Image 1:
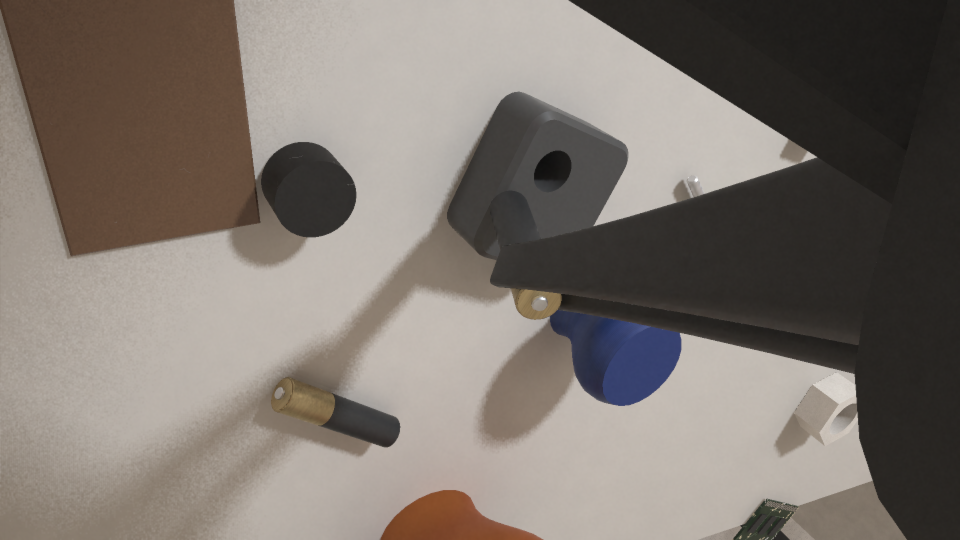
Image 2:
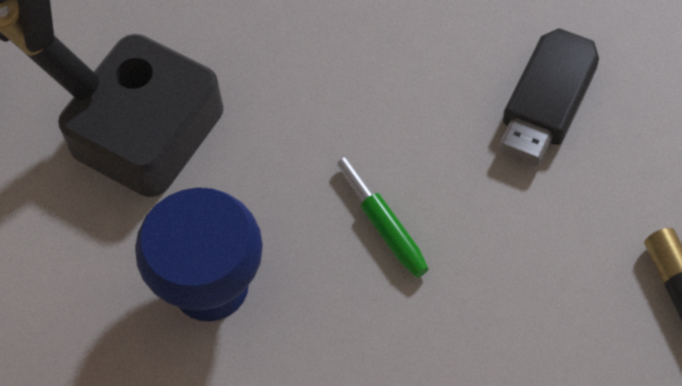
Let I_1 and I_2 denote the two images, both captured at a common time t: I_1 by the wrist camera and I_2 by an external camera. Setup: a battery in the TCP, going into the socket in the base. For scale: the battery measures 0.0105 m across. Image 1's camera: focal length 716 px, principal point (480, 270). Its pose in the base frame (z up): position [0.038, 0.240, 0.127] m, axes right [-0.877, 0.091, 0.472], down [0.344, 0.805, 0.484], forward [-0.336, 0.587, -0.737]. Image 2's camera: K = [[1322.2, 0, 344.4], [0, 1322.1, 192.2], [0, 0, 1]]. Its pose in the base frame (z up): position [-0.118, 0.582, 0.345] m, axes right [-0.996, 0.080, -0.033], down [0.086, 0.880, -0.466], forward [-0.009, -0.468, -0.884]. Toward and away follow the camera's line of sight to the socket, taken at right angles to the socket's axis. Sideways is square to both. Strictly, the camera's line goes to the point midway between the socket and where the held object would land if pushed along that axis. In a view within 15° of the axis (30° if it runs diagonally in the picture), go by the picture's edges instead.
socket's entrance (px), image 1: (552, 171)
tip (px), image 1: (508, 207)
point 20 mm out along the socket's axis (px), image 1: (595, 201)
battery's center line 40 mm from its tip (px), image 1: (535, 291)
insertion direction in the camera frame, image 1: [-0.47, -0.48, 0.74]
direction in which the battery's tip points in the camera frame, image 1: [-0.12, -0.54, 0.83]
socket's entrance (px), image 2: (134, 73)
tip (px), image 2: (86, 86)
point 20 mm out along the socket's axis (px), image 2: (123, 39)
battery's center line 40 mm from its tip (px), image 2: (13, 20)
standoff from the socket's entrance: 2 mm
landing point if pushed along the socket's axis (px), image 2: (87, 89)
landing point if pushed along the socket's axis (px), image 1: (505, 204)

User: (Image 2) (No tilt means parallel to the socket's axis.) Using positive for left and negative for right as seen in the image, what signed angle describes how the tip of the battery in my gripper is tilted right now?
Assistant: -20°

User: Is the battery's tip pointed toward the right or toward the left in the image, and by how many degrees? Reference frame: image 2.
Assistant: Toward the right, 20°

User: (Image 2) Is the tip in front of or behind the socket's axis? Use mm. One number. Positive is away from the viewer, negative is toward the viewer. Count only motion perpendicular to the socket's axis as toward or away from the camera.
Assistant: 0

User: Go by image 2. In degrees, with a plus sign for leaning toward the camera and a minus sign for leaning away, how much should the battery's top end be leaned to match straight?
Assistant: +8°

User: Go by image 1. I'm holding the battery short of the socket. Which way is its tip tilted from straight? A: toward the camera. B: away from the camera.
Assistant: B

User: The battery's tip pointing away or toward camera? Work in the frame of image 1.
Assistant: away
